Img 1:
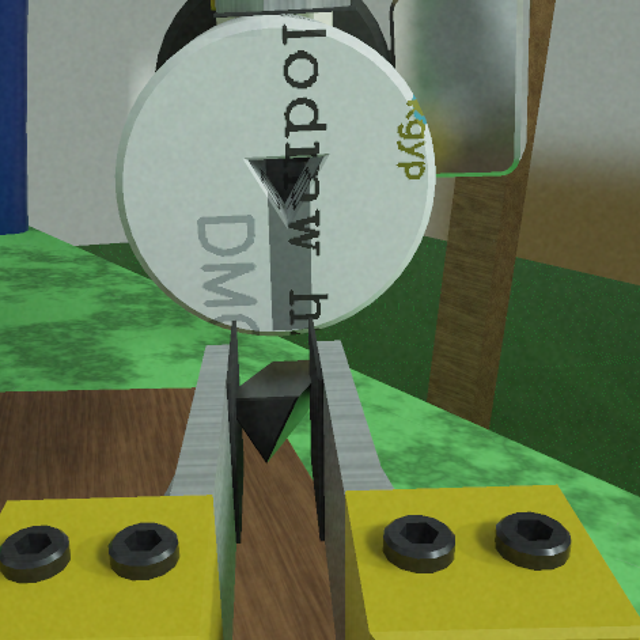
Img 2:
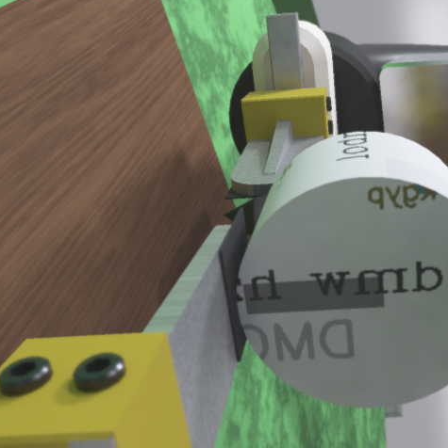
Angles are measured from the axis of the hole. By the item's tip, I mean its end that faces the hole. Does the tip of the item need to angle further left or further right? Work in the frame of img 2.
Further right
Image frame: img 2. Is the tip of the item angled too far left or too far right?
Too far left
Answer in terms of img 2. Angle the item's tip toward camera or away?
away
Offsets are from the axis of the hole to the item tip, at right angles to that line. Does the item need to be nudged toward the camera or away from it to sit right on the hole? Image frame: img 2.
Toward it
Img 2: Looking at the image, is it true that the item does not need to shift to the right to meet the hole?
No
